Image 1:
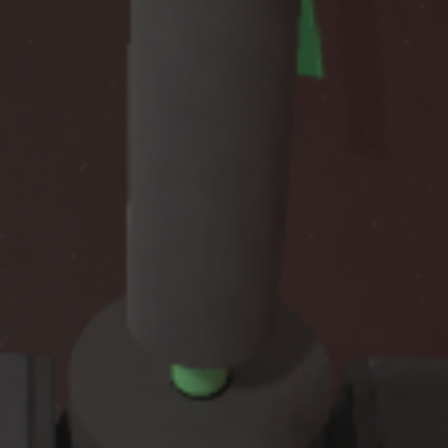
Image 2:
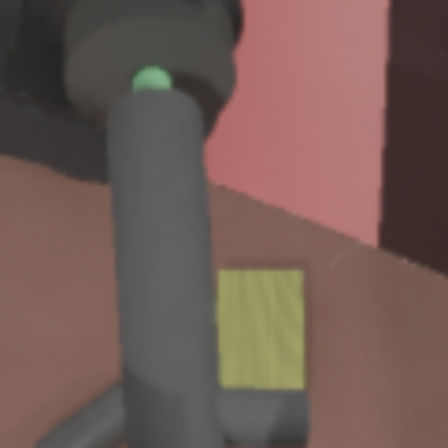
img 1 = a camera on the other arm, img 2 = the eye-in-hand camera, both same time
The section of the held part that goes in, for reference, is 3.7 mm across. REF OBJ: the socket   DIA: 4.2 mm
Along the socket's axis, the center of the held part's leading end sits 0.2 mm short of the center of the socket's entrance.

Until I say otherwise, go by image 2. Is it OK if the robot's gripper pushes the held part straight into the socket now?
Yes. It's lined up and straight, so push it straight in.
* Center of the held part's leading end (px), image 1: (199, 374)
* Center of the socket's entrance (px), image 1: (201, 375)
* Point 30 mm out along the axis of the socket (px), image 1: (226, 11)
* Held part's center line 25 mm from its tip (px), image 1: (212, 80)
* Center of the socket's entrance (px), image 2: (151, 80)
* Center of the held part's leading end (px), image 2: (151, 80)
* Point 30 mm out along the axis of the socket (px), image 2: (162, 306)
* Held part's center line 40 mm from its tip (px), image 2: (172, 396)
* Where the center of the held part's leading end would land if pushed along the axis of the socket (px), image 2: (151, 79)
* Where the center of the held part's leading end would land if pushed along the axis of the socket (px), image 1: (199, 376)
